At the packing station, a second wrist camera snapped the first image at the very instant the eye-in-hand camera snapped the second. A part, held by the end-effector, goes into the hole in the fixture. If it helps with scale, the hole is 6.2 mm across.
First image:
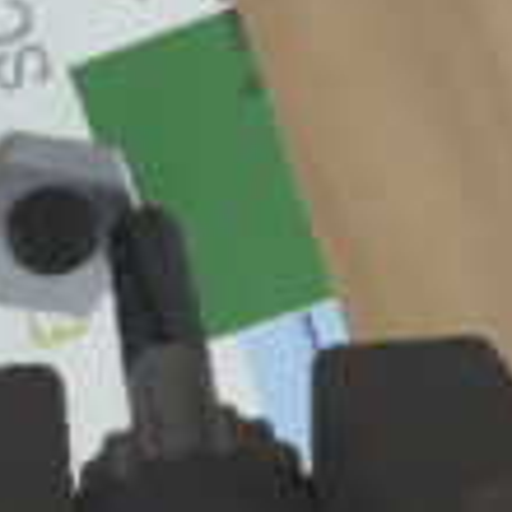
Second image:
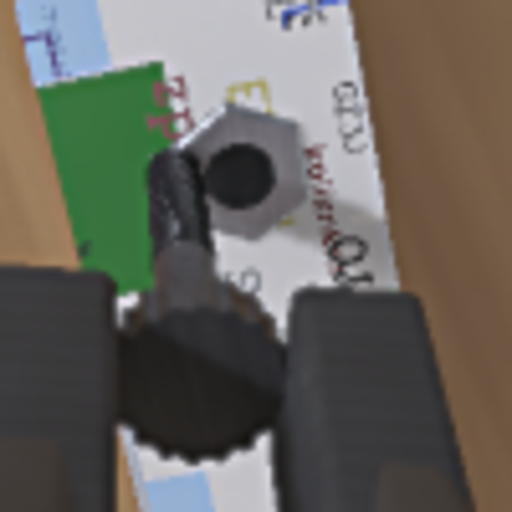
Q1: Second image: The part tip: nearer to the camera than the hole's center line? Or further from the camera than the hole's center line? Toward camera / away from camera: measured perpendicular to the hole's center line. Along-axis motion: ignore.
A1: Nearer
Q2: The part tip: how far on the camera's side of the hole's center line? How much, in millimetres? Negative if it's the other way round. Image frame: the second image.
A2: +2
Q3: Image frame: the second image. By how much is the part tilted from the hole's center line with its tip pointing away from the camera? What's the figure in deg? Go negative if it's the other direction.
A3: 0
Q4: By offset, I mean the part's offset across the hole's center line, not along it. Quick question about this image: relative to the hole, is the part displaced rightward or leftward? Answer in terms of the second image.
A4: It's displaced leftward.
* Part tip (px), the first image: (144, 240)
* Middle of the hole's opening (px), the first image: (51, 231)
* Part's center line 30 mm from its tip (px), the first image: (184, 470)
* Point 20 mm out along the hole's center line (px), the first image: (62, 371)
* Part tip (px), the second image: (174, 172)
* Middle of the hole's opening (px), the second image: (240, 176)
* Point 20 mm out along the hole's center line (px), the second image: (259, 272)
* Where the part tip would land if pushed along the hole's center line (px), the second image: (173, 167)
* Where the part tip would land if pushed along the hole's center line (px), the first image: (143, 231)
